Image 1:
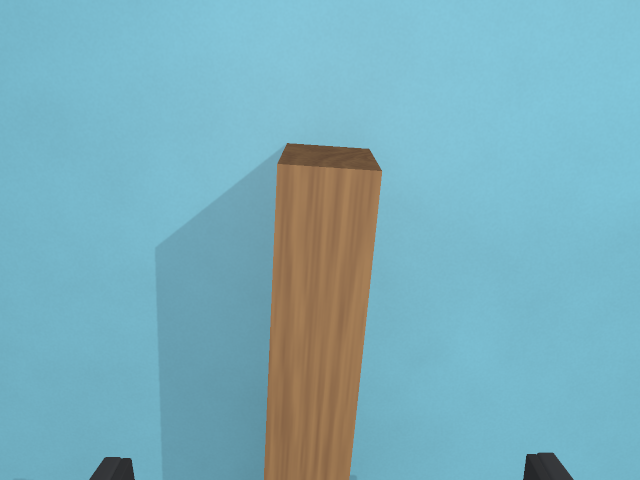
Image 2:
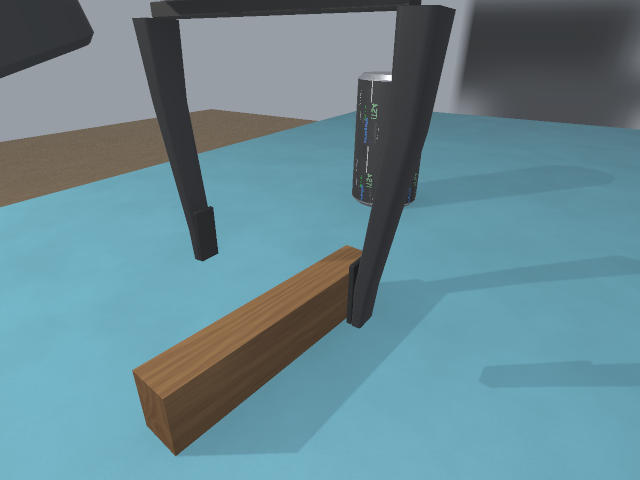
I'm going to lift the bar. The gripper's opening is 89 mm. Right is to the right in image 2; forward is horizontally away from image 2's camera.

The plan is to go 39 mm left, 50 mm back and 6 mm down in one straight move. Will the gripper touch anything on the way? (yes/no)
no
